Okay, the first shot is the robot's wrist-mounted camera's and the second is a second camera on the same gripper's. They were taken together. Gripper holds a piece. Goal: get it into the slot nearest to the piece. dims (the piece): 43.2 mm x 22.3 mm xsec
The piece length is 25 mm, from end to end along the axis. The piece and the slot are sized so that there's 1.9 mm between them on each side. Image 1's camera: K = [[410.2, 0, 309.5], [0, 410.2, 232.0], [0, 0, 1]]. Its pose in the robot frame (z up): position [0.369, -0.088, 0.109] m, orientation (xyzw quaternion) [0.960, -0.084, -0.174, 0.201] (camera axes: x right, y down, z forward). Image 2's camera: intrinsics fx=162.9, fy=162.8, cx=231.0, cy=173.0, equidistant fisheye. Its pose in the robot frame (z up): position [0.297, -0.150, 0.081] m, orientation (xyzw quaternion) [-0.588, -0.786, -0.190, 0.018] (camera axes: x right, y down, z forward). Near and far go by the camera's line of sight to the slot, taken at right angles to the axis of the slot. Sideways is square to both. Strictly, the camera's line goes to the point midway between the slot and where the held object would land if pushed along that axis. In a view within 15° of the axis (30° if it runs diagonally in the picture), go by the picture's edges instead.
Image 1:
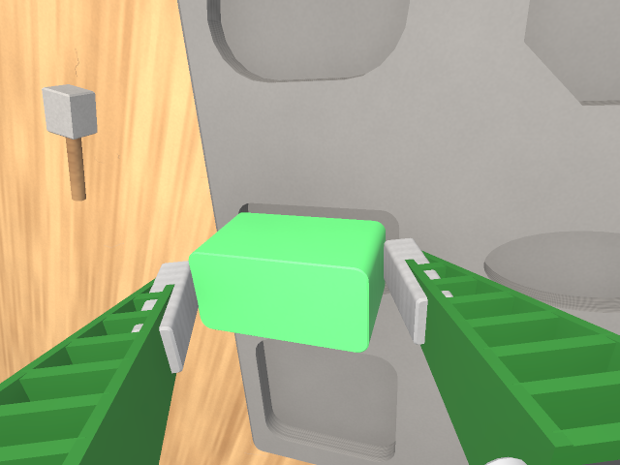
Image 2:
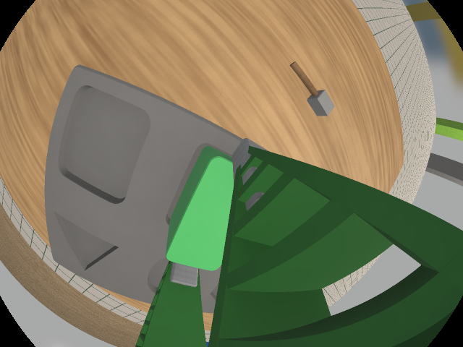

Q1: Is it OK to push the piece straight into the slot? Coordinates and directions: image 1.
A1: Yes. It's lined up and straight, so guide it straight in.
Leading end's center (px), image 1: [308, 252]
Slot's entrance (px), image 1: [315, 248]
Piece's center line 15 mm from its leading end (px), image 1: [290, 279]
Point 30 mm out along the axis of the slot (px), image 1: [277, 308]
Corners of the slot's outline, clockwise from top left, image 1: [236, 202], [399, 211], [397, 296], [247, 279]
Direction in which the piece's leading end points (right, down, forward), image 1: [0.30, -0.41, 0.86]
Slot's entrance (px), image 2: [203, 195]
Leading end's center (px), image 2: [205, 195]
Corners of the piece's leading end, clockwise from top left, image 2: [205, 143], [247, 165], [207, 236], [168, 223]
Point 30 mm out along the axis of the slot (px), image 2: [213, 232]
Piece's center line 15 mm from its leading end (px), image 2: [210, 211]
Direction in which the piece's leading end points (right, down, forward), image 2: [-0.25, -0.28, 0.93]
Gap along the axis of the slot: 2.8 mm
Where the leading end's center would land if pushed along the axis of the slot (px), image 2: [205, 193]
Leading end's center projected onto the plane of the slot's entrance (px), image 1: [311, 247]
